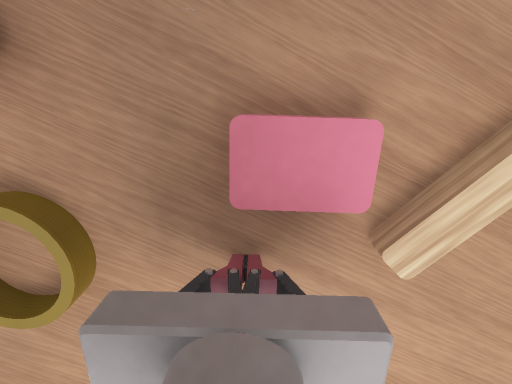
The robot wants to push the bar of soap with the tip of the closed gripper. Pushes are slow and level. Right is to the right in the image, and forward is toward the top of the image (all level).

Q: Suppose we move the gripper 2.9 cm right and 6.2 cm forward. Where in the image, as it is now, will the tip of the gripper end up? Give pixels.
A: [289, 177]

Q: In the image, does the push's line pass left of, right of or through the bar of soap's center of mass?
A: Through it

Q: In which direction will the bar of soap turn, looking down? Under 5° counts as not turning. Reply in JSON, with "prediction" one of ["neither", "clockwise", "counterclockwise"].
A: {"prediction": "neither"}

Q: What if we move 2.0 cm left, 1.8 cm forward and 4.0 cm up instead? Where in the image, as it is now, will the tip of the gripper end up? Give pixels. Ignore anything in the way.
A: [204, 273]
